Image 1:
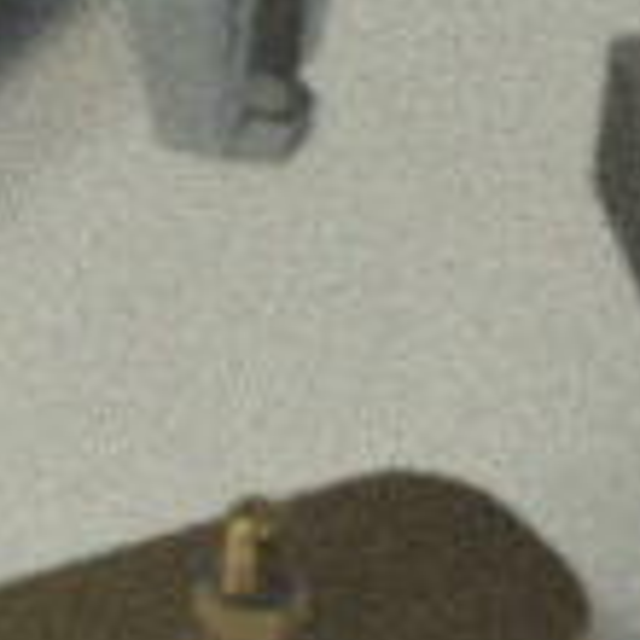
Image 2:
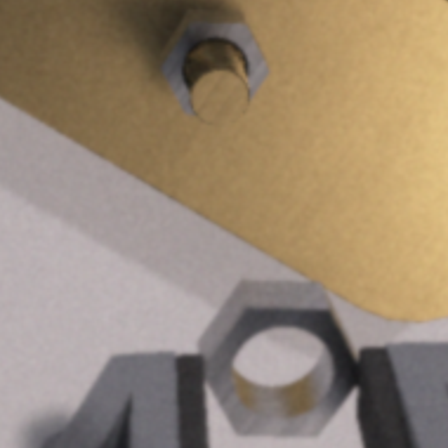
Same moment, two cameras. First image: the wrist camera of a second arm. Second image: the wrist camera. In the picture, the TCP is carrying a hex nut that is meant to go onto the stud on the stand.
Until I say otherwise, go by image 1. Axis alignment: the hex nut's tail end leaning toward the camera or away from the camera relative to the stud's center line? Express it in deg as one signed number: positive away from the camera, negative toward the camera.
-2
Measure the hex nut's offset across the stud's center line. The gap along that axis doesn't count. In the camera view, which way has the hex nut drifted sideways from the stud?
To the left
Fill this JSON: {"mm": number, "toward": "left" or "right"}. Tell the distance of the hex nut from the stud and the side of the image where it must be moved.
{"mm": 3.4, "toward": "right"}
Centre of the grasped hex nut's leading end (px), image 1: (250, 136)
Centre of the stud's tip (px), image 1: (258, 511)
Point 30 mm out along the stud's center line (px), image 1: (278, 263)
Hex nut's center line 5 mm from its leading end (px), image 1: (256, 91)
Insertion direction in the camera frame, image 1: [0.03, 0.86, 0.52]
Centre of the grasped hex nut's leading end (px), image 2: (275, 342)
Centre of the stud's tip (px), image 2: (220, 98)
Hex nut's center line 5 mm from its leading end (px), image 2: (282, 373)
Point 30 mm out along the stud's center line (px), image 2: (240, 223)
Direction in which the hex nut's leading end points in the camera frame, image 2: [-0.01, -0.44, 0.90]
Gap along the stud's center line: 43.9 mm
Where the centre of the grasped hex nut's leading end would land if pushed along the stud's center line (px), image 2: (235, 128)
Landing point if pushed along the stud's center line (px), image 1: (223, 509)
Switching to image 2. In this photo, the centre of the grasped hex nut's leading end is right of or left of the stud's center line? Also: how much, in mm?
Right, 1.0 mm
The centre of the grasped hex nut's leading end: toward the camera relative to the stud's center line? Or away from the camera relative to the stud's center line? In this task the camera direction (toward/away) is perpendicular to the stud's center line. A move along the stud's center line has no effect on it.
Away
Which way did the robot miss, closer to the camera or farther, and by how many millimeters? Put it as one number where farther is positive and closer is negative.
+3.3 mm
